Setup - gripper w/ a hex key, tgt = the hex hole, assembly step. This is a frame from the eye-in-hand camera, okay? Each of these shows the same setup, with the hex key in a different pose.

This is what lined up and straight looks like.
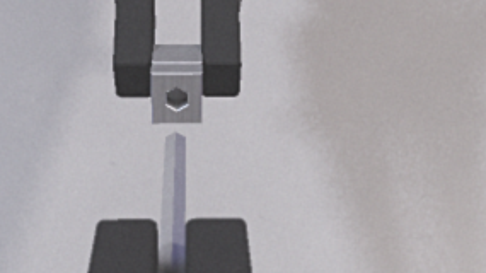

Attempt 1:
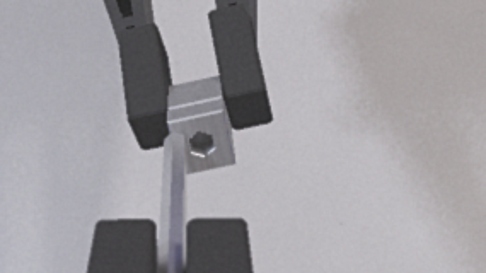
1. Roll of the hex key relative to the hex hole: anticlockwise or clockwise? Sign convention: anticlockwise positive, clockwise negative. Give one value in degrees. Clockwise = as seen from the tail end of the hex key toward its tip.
+0.3

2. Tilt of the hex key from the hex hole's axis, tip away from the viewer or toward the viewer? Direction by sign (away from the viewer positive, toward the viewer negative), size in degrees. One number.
0.0

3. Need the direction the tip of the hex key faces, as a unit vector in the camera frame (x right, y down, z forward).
[-0.04, -0.30, 0.95]

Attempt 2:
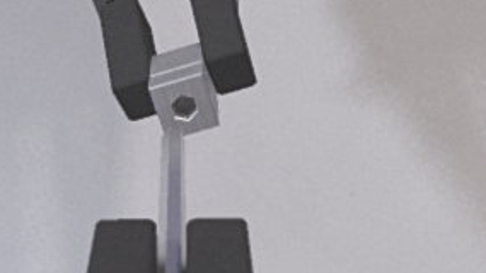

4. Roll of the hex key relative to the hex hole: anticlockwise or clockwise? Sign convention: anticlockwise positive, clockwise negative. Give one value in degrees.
+1.6

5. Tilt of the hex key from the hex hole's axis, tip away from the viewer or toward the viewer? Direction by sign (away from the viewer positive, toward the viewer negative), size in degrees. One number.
-1.0

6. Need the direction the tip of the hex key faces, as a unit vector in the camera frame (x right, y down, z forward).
[-0.04, -0.32, 0.95]

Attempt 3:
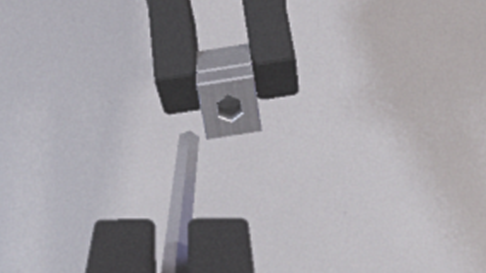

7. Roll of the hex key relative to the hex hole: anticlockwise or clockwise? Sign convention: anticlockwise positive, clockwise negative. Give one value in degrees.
-15.9

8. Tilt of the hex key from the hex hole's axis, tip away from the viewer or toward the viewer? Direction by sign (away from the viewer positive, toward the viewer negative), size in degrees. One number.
-0.2

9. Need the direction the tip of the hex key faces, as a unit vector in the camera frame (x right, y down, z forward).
[0.01, -0.31, 0.95]

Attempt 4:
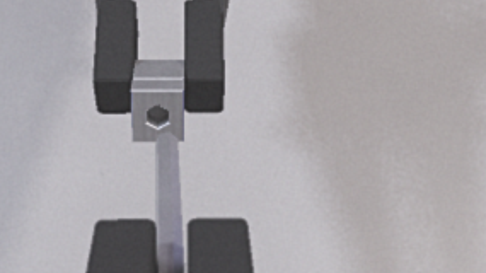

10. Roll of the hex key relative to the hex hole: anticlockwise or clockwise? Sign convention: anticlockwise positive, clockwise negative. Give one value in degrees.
-14.2

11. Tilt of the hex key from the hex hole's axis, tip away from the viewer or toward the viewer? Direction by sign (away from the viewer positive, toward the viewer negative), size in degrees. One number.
0.0

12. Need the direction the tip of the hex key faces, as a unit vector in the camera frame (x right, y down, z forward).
[-0.07, -0.31, 0.95]

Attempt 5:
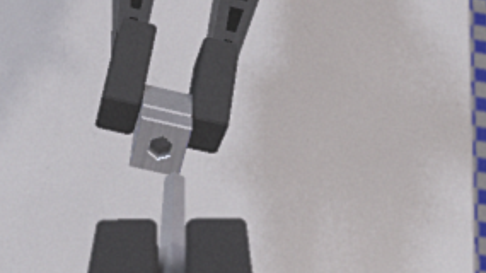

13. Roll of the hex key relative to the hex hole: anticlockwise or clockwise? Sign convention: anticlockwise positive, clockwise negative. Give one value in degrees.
+14.2

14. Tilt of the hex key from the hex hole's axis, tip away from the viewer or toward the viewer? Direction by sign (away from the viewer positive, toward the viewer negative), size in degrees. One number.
+10.1

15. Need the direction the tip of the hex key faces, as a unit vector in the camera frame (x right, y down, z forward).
[-0.04, -0.13, 0.99]
